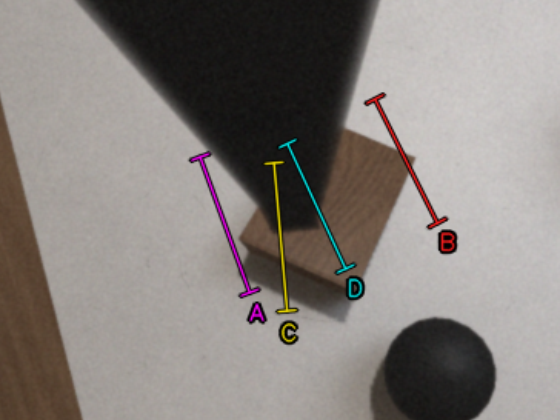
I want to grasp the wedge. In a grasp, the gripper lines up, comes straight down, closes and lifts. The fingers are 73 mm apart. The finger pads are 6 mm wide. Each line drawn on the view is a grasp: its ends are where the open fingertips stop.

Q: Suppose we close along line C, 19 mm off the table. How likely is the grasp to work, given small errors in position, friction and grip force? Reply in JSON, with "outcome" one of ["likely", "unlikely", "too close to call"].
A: {"outcome": "unlikely"}
